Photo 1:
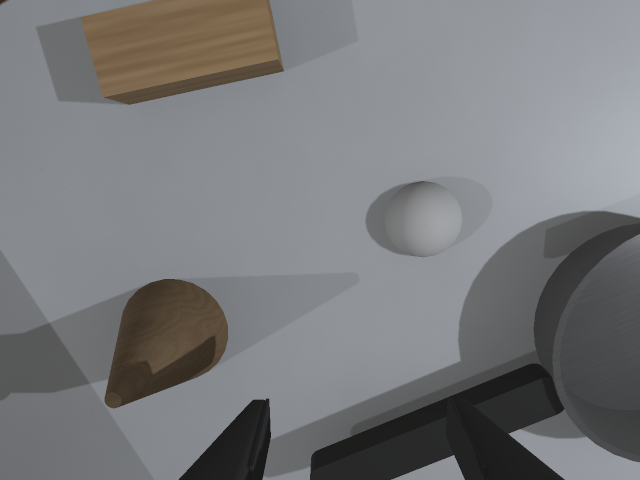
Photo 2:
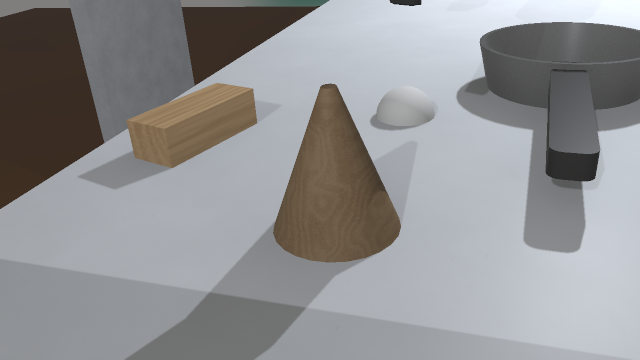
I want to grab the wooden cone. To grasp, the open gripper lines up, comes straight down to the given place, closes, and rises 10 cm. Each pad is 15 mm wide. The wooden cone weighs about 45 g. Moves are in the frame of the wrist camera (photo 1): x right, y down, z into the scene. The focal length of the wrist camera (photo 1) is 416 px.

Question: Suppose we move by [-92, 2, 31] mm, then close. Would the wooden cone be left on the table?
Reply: No.

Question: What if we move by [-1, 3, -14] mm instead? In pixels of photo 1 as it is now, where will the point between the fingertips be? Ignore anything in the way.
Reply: [359, 445]

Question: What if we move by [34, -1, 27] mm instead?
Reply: [434, 386]
